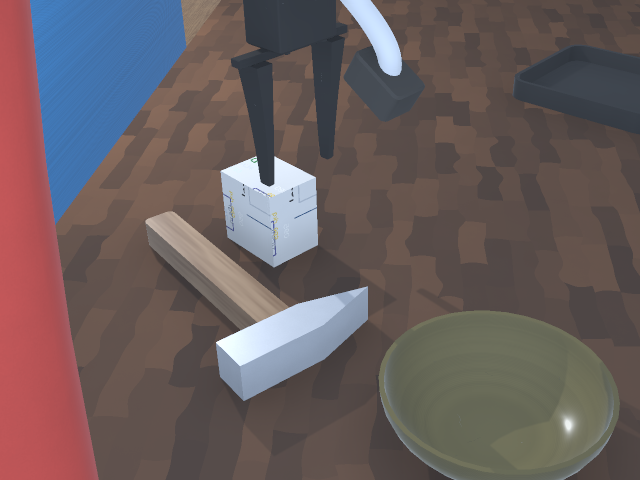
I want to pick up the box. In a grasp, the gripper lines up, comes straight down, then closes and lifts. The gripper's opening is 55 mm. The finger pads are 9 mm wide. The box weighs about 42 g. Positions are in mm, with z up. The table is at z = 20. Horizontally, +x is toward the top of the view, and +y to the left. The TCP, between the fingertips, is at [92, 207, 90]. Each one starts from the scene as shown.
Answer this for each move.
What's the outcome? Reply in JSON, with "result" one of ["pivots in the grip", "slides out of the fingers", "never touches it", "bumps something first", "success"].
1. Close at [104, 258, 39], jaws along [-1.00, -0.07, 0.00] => {"result": "slides out of the fingers"}
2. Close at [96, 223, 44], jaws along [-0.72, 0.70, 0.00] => {"result": "success"}
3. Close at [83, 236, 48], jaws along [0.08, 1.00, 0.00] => {"result": "bumps something first"}
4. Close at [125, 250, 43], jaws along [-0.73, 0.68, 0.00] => {"result": "success"}
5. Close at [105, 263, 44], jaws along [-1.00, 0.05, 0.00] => {"result": "slides out of the fingers"}
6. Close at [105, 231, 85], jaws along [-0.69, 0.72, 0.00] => {"result": "never touches it"}
